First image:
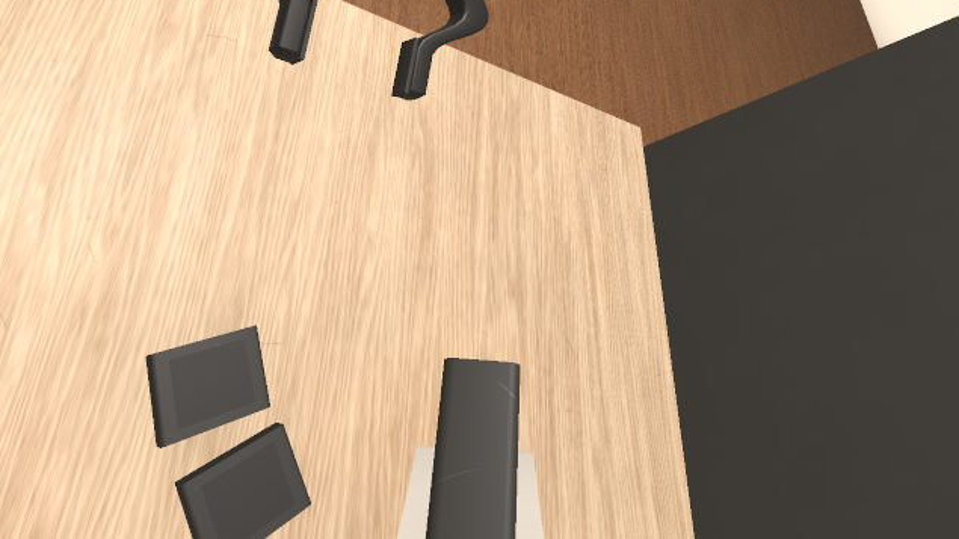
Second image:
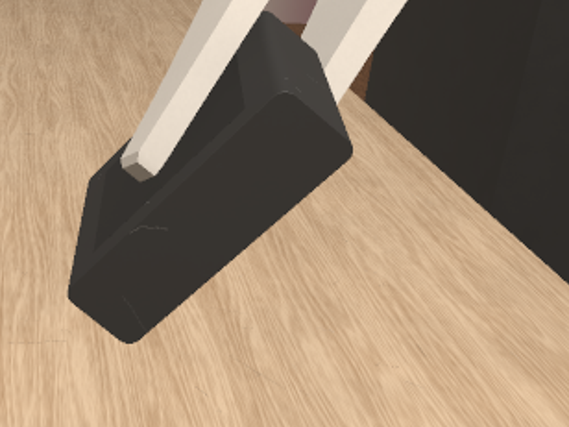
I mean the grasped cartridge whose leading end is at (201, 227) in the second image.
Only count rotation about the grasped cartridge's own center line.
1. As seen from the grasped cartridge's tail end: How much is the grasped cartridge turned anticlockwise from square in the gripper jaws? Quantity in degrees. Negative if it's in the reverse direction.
0
